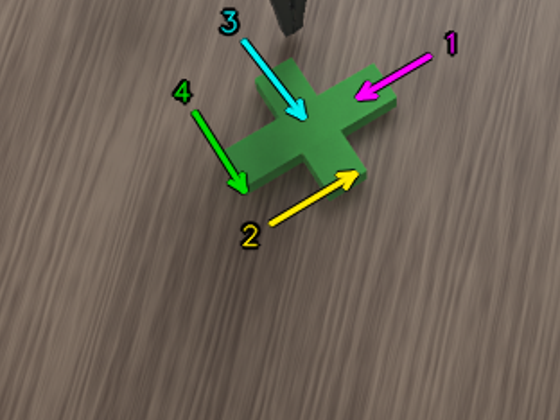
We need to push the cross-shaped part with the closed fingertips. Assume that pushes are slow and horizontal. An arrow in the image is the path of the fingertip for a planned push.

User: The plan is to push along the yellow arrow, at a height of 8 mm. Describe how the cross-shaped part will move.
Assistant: It slides, and turns counterclockwise by about 25° (seen from above).

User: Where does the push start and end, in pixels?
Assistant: From (271, 223) to (354, 174)
